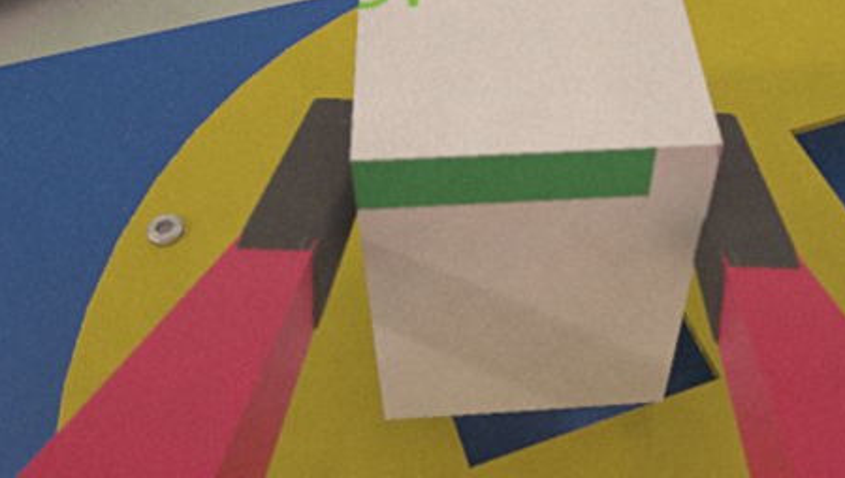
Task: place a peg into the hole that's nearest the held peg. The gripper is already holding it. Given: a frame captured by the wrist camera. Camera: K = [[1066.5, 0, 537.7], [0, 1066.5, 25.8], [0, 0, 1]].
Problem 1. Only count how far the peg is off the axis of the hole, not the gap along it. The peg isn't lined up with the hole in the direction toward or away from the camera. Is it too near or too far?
Too near
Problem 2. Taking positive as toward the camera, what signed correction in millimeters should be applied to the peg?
-3.6 mm
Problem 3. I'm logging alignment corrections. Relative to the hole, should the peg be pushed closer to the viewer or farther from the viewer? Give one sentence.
It should be pushed farther from the viewer.
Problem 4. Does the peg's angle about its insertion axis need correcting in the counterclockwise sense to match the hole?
Yes.
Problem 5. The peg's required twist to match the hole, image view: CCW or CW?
CCW
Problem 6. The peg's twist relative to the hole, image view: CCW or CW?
CW
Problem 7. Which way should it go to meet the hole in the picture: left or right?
Right
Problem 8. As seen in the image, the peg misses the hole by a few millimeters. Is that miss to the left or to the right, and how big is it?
To the left, 5.6 mm
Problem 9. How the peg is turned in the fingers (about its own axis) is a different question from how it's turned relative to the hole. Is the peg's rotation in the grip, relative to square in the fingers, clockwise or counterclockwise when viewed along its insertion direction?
Counterclockwise
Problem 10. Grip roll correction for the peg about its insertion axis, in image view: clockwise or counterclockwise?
clockwise
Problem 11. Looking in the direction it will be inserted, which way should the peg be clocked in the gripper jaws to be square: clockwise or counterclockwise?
Clockwise
